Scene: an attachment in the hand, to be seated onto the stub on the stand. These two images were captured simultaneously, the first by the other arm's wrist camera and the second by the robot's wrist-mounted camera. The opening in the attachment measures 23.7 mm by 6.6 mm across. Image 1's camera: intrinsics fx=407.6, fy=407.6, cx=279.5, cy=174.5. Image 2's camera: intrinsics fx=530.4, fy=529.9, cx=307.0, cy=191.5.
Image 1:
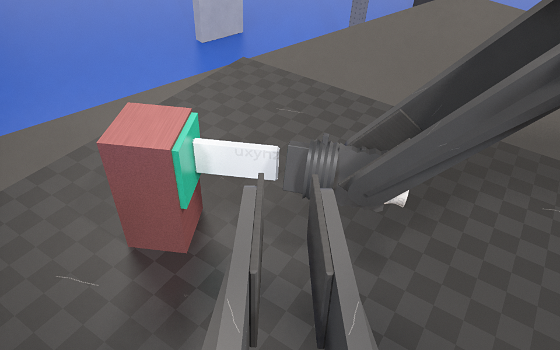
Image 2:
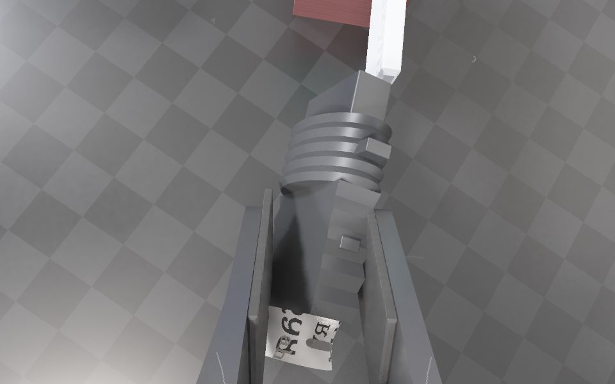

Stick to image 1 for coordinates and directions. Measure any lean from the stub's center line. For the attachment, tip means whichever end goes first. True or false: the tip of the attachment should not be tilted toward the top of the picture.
True

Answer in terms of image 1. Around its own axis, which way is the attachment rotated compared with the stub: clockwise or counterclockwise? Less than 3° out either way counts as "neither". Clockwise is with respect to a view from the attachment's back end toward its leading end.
Clockwise

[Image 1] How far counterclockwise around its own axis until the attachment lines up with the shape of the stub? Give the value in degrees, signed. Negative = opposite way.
+19.6

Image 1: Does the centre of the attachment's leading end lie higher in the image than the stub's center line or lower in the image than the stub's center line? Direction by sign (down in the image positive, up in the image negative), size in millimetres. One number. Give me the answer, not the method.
+0.4

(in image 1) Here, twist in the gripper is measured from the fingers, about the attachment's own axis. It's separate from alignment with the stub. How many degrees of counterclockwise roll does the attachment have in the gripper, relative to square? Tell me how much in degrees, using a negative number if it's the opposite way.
-25.1

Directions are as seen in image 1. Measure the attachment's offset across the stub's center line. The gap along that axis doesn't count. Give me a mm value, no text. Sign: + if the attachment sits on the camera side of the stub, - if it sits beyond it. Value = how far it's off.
12.0

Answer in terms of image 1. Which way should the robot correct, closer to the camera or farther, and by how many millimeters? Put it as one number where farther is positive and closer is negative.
+12.0 mm
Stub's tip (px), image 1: (278, 163)
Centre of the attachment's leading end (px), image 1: (286, 165)
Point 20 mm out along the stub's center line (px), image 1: (313, 167)
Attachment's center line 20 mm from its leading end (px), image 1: (323, 171)
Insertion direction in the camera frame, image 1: [-0.99, -0.10, 0.06]
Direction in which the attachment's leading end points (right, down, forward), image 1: [-0.98, -0.16, 0.14]
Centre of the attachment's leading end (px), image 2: (347, 92)
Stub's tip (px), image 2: (379, 91)
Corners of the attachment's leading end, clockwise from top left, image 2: (308, 100), (360, 68), (393, 83), (337, 112)
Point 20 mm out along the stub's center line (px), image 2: (373, 164)
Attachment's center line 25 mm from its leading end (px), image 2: (326, 189)
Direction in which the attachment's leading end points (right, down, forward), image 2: [0.21, -0.95, 0.23]
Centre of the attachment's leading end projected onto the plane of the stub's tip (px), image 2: (349, 74)
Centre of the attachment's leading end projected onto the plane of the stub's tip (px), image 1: (277, 164)

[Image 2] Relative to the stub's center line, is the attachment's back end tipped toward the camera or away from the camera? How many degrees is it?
1.3° toward
